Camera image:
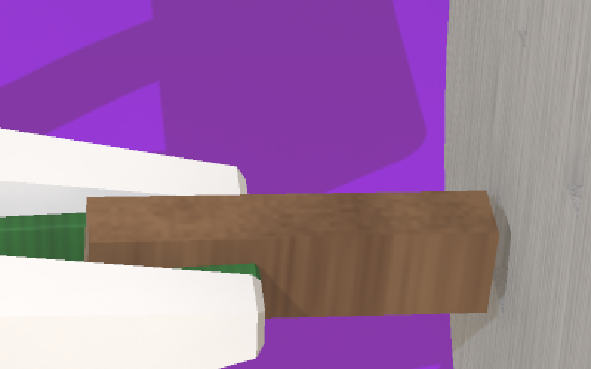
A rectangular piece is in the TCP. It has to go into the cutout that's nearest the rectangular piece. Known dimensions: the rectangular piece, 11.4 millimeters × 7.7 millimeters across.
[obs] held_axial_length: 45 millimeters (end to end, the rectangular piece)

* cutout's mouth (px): (500, 251)
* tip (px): (486, 251)
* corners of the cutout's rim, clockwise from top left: (497, 187), (511, 233), (502, 315), (489, 267)
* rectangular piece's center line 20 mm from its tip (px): (312, 255)
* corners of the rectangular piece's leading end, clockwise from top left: (486, 190), (499, 234), (487, 312), (474, 267)
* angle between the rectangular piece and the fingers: 3 deg
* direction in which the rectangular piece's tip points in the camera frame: [0.98, 0.01, 0.18]
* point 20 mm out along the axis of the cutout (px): (324, 261)
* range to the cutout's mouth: 25.5 cm
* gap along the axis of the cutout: 1.4 mm
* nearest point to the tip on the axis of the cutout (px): (488, 251)
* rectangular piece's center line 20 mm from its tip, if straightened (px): (311, 261)
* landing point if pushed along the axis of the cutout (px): (499, 250)

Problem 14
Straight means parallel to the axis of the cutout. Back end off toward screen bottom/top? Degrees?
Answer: Toward screen top, 2°

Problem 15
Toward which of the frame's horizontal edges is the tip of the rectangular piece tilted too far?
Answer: Toward the bottom edge

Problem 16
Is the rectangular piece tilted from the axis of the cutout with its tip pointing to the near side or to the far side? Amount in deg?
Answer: 2 deg to the far side

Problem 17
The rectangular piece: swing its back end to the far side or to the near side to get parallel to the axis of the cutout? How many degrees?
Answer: 2 deg to the far side

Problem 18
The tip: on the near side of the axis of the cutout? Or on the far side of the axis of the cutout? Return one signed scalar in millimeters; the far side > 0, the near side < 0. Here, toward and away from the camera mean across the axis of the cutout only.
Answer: 0.7

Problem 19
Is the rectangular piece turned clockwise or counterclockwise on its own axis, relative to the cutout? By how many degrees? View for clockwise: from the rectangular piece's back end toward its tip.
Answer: 0 deg
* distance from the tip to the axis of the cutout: 0.7 mm
